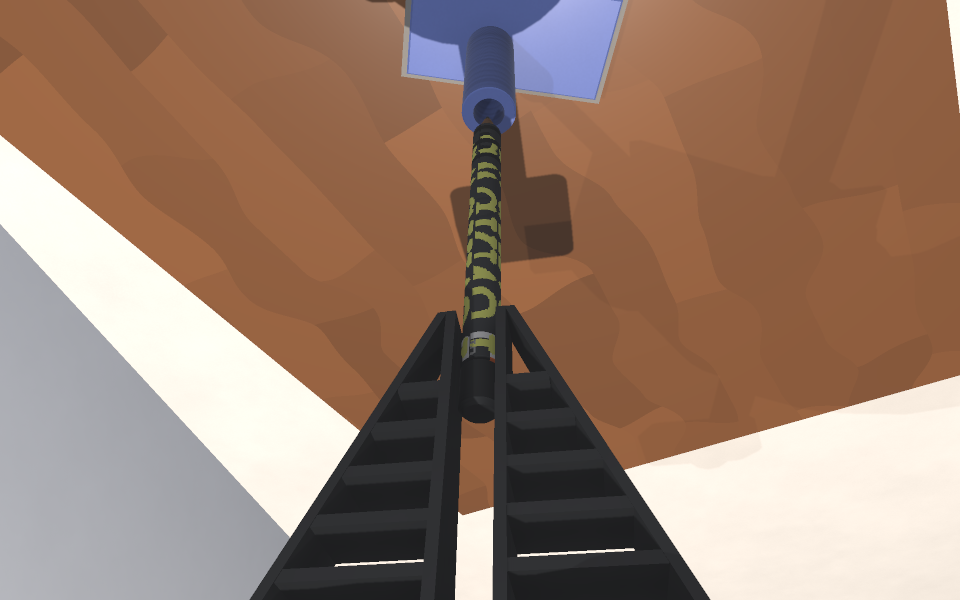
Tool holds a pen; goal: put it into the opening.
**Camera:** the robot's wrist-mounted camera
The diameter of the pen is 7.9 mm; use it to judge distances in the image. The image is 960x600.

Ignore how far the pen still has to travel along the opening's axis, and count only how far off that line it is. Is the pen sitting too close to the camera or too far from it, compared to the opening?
Too far
